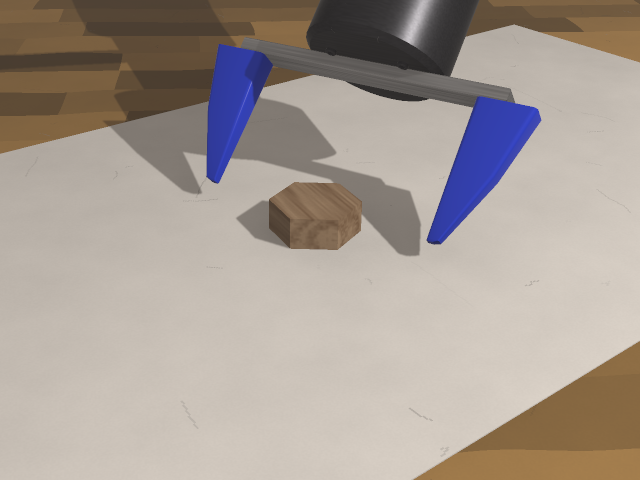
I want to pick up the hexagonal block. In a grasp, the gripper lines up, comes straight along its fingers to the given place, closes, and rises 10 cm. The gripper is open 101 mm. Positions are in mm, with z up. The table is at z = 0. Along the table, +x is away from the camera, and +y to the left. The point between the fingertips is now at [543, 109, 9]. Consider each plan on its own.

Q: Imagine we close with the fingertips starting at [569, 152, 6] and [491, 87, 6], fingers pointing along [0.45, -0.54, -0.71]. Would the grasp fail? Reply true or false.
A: true

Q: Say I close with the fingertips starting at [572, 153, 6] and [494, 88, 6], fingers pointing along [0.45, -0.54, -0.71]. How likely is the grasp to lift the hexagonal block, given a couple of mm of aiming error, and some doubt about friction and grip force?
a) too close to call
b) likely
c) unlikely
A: a

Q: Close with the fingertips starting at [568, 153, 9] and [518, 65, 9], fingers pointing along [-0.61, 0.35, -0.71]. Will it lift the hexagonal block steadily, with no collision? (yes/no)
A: yes

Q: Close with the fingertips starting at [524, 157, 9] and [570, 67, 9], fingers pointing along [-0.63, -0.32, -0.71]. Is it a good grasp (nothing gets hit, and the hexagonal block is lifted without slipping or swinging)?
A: Yes.

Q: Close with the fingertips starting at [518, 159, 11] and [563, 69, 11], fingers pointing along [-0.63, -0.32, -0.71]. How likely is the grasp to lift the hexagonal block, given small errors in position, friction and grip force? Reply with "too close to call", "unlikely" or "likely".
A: likely

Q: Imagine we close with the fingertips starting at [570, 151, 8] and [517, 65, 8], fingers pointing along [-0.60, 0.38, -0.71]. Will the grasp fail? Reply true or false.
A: false
